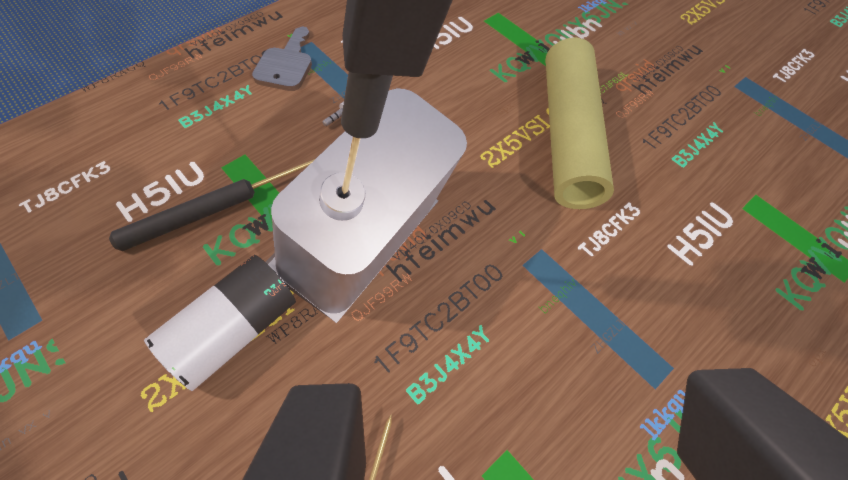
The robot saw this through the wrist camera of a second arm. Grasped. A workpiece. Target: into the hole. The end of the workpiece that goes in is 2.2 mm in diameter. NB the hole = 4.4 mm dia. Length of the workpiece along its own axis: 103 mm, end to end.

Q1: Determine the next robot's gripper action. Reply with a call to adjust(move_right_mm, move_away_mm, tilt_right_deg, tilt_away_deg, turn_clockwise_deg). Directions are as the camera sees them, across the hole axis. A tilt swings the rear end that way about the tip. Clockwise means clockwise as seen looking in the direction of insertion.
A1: adjust(-0.4, 0.6, 0, 0, 0)
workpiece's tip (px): [344, 193]
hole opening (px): [343, 191]
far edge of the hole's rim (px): [344, 186]
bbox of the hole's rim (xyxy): [336, 186, 350, 197]
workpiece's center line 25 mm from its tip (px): [352, 154]
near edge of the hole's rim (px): [342, 197]
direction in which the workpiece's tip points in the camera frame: [-0.24, 0.37, 0.90]
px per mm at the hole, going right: 3.1
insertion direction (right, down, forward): [-0.24, 0.37, 0.90]

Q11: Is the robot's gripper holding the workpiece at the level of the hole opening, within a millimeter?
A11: yes
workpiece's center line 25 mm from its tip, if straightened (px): [352, 154]
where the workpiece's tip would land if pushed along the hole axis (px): [344, 193]
